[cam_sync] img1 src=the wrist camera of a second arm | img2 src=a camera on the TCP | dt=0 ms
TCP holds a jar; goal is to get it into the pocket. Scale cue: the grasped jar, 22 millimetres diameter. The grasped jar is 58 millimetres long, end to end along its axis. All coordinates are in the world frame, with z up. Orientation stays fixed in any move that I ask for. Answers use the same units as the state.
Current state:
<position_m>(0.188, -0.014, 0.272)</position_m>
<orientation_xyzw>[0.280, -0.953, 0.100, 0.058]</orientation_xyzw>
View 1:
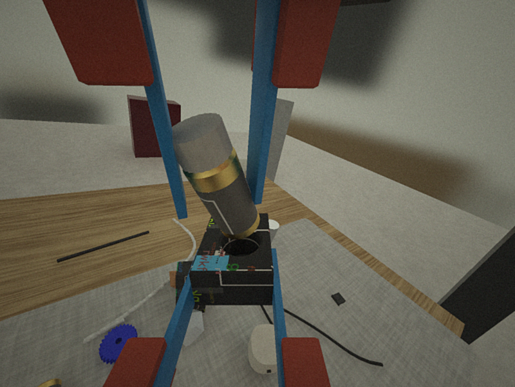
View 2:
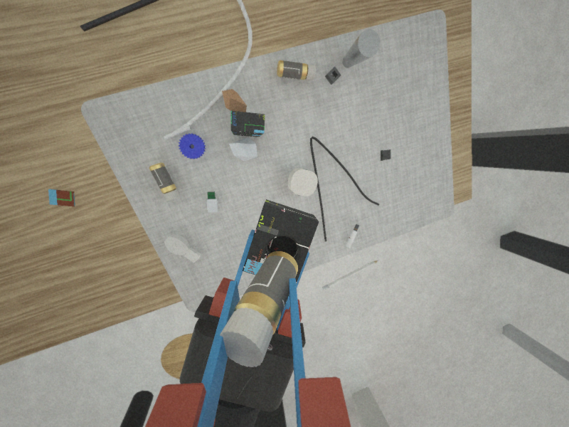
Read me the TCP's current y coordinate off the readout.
-0.014 m
